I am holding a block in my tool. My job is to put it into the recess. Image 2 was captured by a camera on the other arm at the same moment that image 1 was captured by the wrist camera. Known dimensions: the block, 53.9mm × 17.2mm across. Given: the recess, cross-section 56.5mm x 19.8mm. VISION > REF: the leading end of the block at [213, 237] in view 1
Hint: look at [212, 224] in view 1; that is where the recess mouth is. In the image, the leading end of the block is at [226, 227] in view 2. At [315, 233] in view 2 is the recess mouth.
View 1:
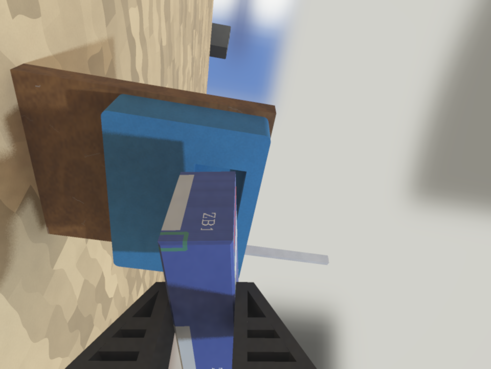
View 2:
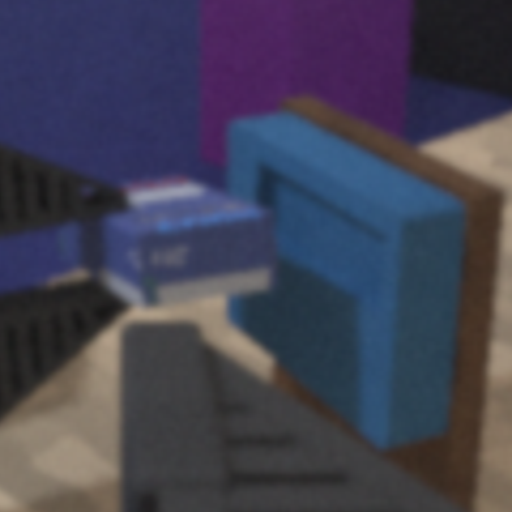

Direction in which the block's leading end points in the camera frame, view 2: [0.94, -0.14, 0.31]
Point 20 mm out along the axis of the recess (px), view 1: [207, 260]
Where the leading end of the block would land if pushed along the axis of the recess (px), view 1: [217, 205]
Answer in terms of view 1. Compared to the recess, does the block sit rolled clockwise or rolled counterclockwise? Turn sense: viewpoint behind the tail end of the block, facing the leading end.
Counterclockwise
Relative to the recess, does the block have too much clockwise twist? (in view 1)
No.
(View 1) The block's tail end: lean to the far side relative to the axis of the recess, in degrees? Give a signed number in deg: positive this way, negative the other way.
-3
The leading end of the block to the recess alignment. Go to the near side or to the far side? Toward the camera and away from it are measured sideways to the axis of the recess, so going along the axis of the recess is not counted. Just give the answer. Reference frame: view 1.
Far side
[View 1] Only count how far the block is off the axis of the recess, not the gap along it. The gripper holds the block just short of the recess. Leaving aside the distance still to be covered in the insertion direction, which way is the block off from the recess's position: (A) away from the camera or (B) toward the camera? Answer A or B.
B
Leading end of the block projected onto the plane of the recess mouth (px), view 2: [292, 215]
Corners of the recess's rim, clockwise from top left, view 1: [194, 163], [246, 171], [226, 271], [184, 266]
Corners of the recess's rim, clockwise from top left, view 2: [257, 159], [385, 235], [380, 316], [255, 231]
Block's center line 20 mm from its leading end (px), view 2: [150, 239]
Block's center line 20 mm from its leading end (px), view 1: [208, 280]
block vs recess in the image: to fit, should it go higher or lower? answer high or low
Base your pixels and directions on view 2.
low
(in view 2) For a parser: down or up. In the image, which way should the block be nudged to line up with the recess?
down
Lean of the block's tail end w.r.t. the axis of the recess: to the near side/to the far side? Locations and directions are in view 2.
Far side
